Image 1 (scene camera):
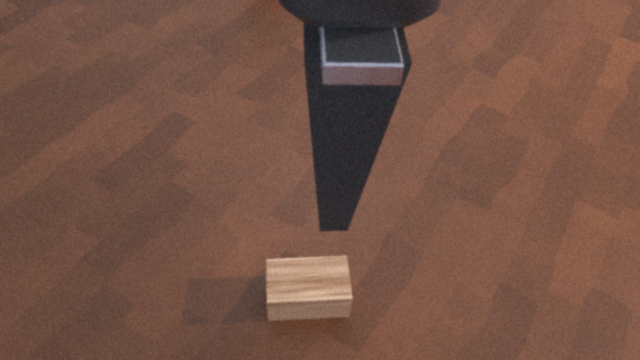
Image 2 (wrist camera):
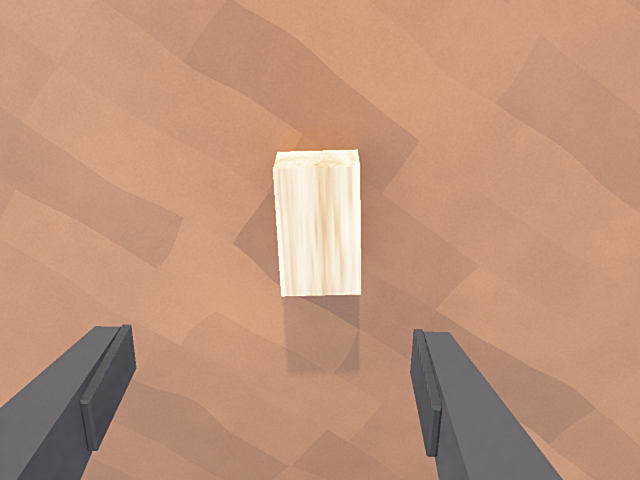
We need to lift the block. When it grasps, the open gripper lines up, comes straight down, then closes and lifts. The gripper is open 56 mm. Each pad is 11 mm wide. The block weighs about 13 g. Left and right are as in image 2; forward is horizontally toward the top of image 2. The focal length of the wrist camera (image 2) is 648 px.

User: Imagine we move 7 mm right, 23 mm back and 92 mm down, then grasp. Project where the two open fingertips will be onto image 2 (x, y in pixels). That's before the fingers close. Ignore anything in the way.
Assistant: (235, 257) and (397, 260)

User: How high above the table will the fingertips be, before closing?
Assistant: 4 mm

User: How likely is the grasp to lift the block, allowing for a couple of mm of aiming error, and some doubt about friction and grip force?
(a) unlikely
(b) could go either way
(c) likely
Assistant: c

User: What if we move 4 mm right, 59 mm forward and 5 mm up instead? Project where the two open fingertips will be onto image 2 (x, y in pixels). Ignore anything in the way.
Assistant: (110, 48) and (461, 53)

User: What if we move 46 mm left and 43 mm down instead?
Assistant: (5, 255) and (217, 258)
